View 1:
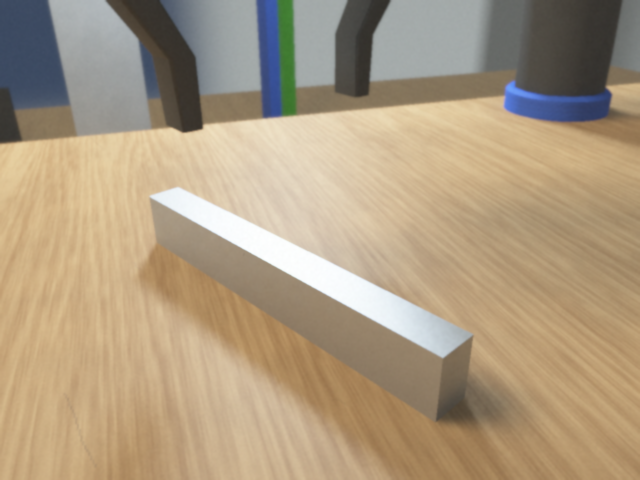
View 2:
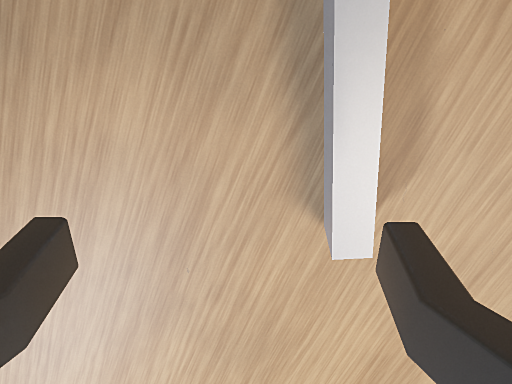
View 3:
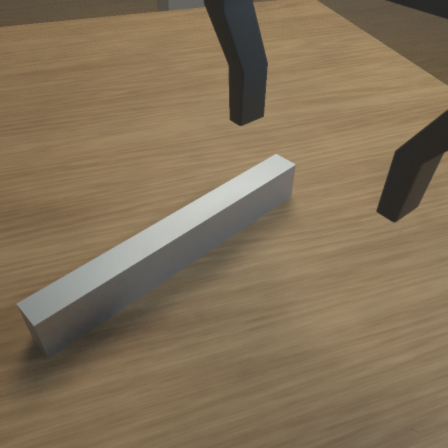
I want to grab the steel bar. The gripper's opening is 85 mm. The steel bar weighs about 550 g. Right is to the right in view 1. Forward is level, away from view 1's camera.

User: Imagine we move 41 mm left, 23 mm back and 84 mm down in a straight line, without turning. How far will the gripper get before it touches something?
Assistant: About 76 mm
